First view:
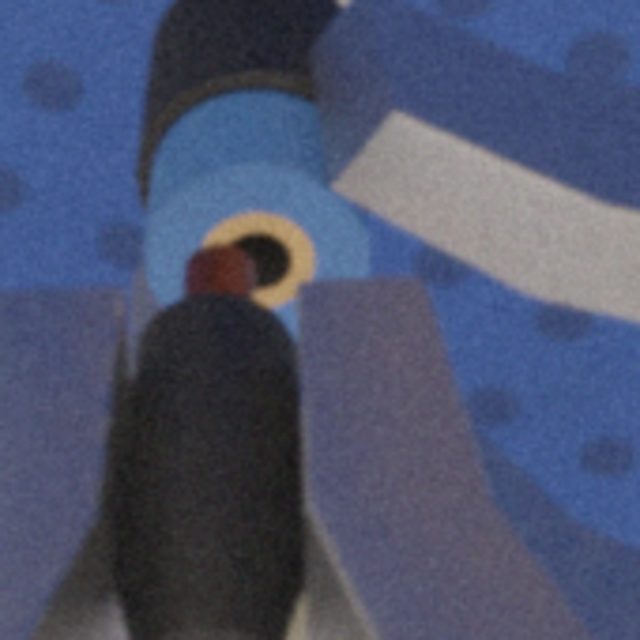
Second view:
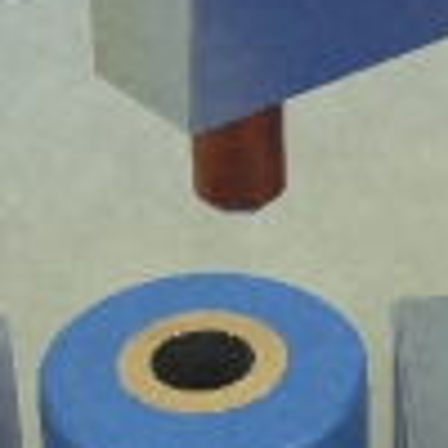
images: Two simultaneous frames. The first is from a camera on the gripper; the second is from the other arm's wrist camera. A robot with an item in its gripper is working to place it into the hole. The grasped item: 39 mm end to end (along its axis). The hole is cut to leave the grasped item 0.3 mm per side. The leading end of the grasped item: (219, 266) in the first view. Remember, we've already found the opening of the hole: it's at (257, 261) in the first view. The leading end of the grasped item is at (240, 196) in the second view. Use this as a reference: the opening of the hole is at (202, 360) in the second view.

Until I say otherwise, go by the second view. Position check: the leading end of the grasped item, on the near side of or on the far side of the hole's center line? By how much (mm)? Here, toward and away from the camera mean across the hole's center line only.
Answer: far side, 5.2 mm
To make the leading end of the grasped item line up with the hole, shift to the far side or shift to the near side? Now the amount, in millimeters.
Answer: near side, 5.2 mm
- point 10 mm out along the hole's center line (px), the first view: (257, 337)
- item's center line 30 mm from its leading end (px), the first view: (210, 559)
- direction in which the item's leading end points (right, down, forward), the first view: [-0.04, -0.41, 0.91]
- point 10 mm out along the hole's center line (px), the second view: (193, 209)
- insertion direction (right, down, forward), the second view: [0.03, 0.93, 0.36]
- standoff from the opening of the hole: 7.5 mm
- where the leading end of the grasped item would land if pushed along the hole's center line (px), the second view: (246, 306)
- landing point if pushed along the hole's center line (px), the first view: (221, 211)
